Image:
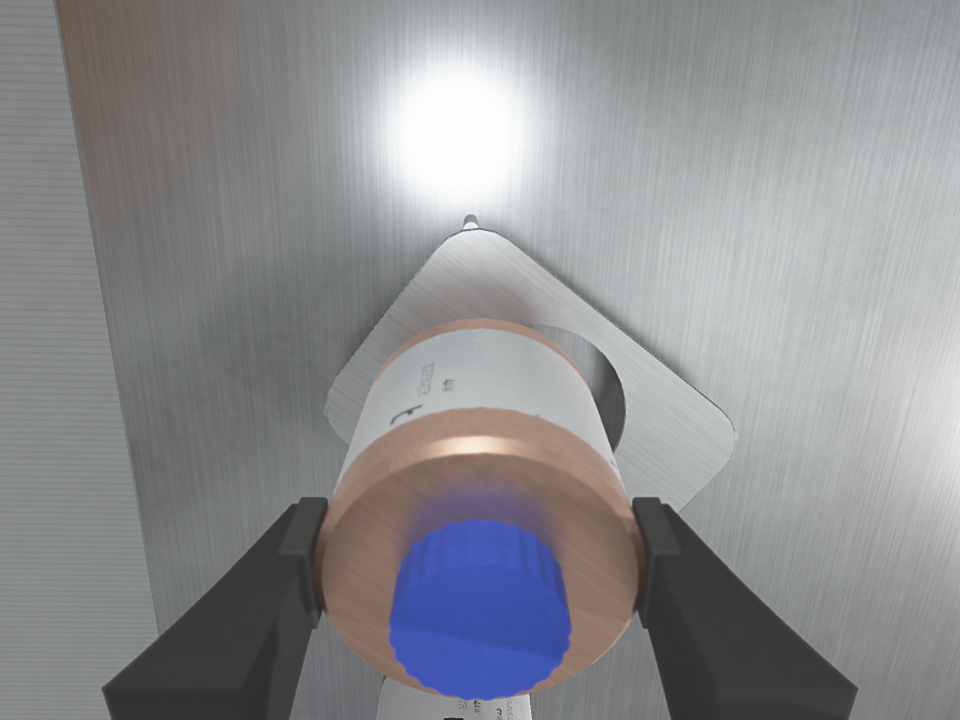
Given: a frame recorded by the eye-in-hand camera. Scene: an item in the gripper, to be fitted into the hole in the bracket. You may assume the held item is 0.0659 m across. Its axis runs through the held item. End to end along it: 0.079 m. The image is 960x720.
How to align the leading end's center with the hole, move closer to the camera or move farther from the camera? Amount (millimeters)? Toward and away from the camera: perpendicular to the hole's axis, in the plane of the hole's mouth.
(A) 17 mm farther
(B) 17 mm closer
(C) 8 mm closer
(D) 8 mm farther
A

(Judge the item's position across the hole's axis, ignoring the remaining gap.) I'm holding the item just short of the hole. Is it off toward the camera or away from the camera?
It's off toward the camera.

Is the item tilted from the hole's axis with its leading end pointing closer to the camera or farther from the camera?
Closer

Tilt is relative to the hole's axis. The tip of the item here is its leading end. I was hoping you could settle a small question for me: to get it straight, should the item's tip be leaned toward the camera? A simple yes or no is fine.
No

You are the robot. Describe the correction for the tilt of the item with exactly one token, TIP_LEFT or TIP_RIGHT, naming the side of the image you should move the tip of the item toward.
TIP_LEFT

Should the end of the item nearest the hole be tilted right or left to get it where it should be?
left
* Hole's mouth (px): (529, 417)
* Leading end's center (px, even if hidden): (480, 423)
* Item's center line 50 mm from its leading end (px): (480, 533)
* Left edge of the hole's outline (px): (433, 430)
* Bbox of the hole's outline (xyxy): [432, 324, 625, 502]
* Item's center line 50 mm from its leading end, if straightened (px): (484, 519)
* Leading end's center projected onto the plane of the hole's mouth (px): (478, 378)
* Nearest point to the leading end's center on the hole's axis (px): (539, 467)
